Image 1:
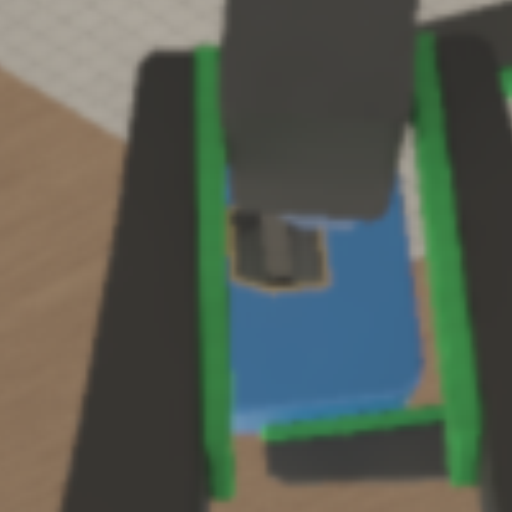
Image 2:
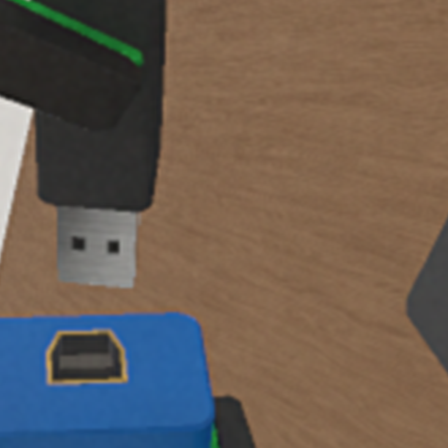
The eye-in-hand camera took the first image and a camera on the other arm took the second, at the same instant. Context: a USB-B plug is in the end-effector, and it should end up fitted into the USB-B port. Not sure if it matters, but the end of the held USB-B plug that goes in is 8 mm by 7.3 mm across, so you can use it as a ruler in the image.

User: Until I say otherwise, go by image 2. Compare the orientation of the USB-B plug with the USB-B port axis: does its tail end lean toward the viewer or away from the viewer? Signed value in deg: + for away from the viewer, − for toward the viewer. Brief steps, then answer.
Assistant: If it were straight, the USB-B plug would be seen about 49° from end-on
It's seen about 49° from end-on
Its tail end leans 49 - 49 = 0°
Answer: 0

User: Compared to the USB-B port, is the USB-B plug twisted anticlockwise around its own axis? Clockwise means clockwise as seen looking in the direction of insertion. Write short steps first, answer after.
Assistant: Across its leading end, its midline runs from (63, 260) to (136, 267)
Matched to the USB-B port, that would run from (63, 264) to (137, 262)
So it's rolled about 11° clockwise
Answer: no

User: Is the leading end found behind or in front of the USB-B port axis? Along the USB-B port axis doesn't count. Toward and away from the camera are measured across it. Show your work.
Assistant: Leading end at (100, 263), USB-B port at (85, 356)
Gap along the axis ≈ 17.8 mm
Pushed straight in, it lands at (98, 376)
Its miss has a component of 19.3 px toward the viewer
Scale that way ≈ 6.07 px/mm
Offset = 19.3 / 6.07 = 3.2 mm
Answer: in front

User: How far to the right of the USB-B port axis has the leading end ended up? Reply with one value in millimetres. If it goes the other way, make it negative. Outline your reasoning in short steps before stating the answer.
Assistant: Leading end at (100, 263), USB-B port at (85, 356)
Gap along the axis ≈ 17.8 mm
Pushed straight in, it lands at (98, 376)
Its miss has a component of 12.9 px to the right
Scale that way ≈ 8.34 px/mm
Offset = 12.9 / 8.34 = 1.5 mm
Answer: 1.5
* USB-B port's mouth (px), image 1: (276, 241)
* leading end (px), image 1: (312, 180)
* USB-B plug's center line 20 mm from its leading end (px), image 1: (315, 121)
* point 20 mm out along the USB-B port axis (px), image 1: (274, 195)
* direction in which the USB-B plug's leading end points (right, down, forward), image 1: [0.02, 0.42, 0.91]
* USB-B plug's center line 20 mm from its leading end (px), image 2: (101, 108)
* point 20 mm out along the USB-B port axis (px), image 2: (85, 229)
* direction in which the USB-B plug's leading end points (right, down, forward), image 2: [0.03, 0.76, 0.65]
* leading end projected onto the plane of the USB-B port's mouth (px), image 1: (310, 222)
